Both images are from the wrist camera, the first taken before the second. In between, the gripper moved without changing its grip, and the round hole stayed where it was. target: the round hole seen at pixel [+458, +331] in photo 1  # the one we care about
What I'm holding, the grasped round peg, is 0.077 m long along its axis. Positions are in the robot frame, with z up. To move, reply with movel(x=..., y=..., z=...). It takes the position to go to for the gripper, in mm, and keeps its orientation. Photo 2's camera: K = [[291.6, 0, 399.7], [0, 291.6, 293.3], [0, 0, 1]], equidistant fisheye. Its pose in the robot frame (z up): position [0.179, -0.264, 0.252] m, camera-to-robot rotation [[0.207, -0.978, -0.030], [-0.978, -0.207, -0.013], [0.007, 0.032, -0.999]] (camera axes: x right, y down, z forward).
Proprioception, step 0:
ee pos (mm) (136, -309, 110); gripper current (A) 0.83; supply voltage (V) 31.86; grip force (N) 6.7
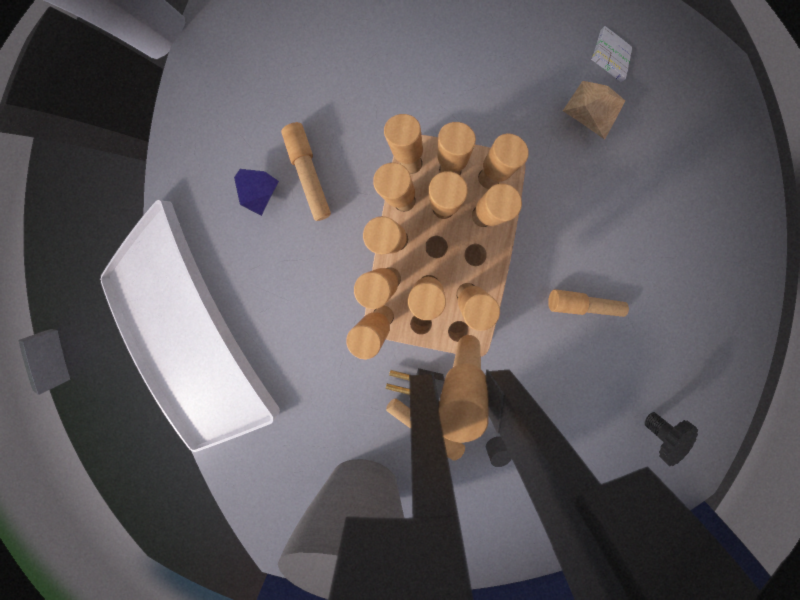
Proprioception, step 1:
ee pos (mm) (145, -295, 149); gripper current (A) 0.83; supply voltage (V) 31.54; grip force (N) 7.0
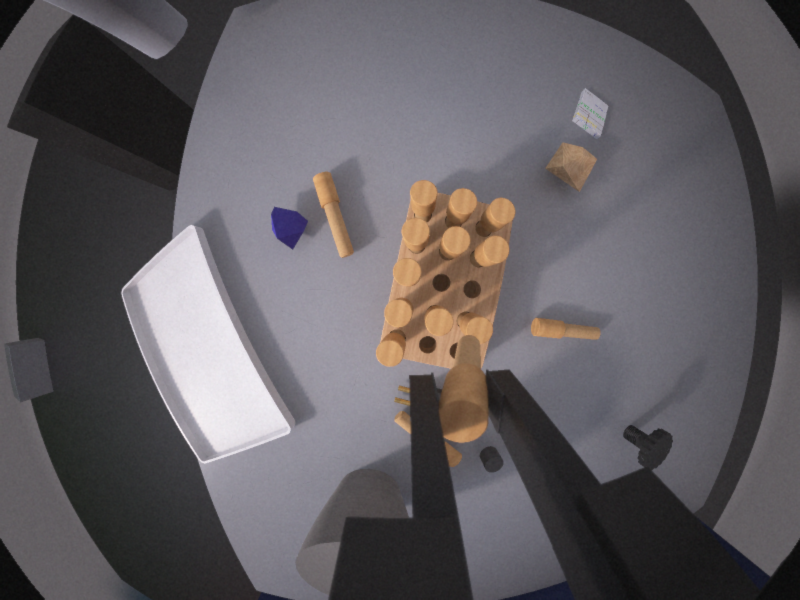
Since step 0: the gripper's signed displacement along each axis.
(9, 14, 39)

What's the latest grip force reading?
7.0 N
